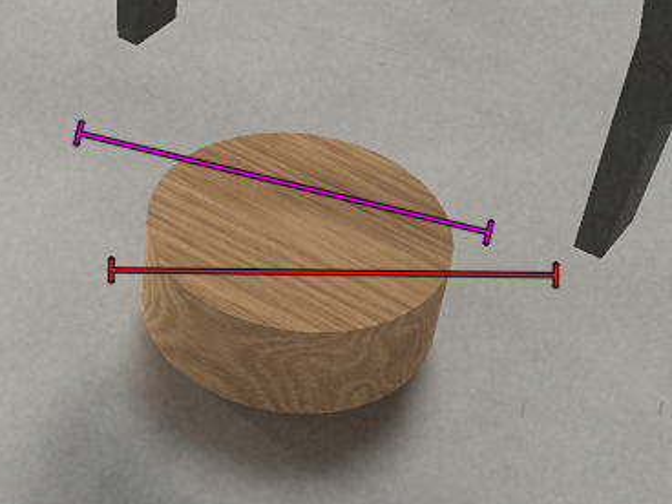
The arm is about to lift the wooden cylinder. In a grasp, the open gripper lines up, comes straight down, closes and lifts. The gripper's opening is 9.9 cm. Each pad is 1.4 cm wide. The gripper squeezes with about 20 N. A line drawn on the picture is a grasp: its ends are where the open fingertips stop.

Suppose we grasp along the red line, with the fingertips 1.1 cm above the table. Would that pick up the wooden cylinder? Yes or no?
Yes
